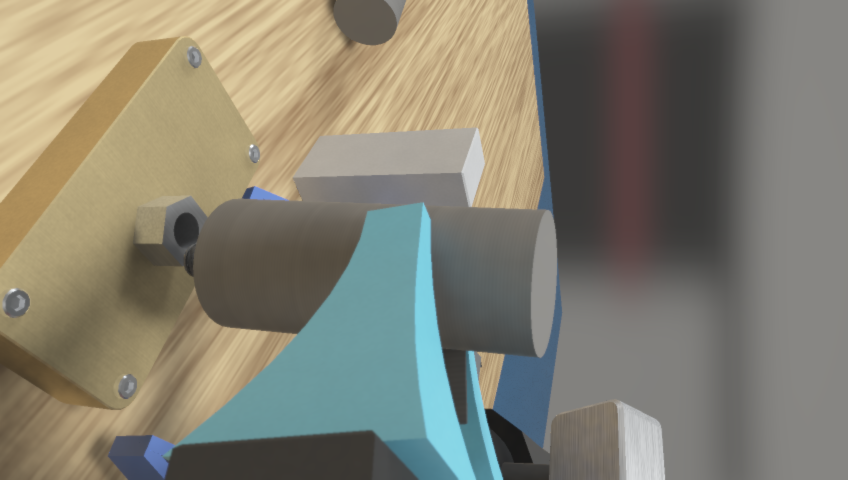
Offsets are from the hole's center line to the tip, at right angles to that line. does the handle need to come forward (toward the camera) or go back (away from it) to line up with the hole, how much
back, 0.8 mm
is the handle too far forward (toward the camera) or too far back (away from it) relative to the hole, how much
too far forward, 0.8 mm
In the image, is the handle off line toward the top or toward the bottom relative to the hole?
Toward the bottom
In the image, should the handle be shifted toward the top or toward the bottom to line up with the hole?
Toward the top
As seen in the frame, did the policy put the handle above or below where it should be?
Below
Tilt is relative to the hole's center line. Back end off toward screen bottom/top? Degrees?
Toward screen bottom, 2°
